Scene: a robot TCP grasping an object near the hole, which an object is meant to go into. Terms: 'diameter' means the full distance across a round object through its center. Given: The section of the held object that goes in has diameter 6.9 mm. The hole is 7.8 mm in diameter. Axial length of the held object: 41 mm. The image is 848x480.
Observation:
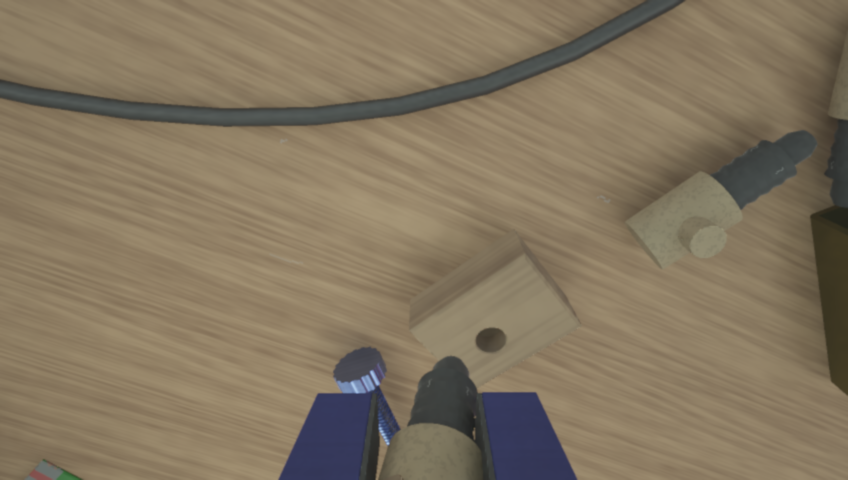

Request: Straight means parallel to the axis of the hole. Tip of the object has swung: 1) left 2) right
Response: 2

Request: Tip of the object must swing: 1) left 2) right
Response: 1

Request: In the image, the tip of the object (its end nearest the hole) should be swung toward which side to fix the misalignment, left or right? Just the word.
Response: left

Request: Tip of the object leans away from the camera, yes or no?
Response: Yes

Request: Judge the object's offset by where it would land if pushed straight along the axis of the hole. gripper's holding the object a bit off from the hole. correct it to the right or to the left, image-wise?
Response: to the right

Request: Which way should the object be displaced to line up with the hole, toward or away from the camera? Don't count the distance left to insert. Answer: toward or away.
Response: away
